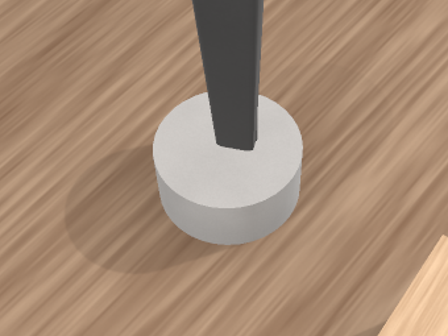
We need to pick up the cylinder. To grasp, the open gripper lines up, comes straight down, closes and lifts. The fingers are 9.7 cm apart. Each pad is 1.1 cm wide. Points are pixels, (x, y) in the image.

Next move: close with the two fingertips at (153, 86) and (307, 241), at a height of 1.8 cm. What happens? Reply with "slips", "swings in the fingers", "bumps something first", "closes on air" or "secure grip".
secure grip
